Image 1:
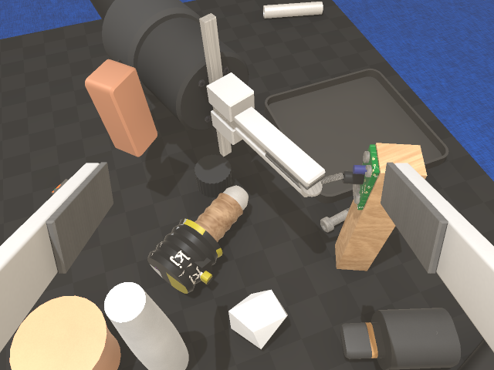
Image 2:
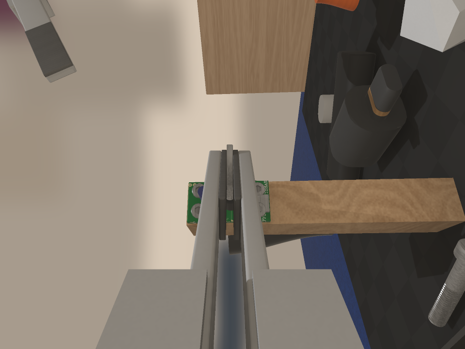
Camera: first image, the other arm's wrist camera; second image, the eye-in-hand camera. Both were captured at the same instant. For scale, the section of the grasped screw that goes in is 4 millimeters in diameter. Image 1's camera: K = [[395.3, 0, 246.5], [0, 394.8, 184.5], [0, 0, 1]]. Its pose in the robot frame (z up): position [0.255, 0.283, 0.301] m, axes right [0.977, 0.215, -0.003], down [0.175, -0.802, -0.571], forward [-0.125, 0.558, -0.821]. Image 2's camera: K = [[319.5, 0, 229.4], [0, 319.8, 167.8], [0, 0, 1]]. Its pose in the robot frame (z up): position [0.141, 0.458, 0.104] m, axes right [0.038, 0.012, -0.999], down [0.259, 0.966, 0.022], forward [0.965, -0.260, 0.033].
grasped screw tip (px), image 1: x=342, y=175
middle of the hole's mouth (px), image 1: x=343, y=177
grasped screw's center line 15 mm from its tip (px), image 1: x=318, y=181
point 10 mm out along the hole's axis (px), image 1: x=326, y=176
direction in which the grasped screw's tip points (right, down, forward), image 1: [0.96, -0.24, 0.12]
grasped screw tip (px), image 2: x=229, y=196
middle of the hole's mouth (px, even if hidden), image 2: x=230, y=195
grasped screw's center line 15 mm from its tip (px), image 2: x=229, y=174
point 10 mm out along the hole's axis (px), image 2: x=229, y=187
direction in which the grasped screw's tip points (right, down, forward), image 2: [0.00, 0.68, 0.73]
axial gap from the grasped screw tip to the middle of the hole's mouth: 0.8 mm
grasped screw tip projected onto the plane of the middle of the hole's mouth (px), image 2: x=229, y=197
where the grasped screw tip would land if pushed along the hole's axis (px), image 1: x=343, y=175

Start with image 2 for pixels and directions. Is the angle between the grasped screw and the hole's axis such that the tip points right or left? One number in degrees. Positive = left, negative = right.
4

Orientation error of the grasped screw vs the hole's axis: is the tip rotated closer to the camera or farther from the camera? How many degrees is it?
19° closer

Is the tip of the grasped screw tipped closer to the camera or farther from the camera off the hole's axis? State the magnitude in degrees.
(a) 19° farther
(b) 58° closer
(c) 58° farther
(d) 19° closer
d

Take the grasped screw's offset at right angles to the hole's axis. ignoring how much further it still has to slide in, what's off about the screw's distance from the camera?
it's too close

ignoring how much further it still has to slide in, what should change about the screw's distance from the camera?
make it farther

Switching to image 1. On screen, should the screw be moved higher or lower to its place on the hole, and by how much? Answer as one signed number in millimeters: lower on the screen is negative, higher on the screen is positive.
-0.9 mm

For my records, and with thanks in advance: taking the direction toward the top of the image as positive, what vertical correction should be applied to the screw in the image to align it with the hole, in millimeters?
-0.9 mm

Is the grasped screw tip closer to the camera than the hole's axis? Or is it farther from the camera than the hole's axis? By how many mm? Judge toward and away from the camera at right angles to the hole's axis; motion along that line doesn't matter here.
0.6 mm farther

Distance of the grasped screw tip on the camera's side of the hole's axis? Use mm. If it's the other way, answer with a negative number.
-0.6
